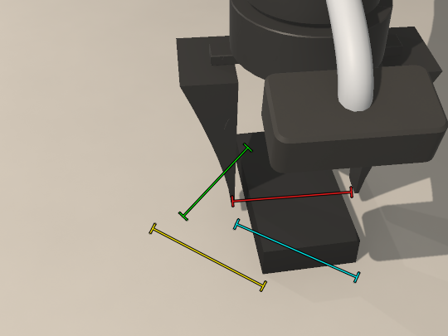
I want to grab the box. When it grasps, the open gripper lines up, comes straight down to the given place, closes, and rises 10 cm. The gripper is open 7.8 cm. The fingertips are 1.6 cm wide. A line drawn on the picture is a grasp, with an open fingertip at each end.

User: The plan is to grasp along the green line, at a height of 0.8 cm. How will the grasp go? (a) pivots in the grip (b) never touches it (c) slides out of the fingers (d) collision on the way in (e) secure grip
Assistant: d
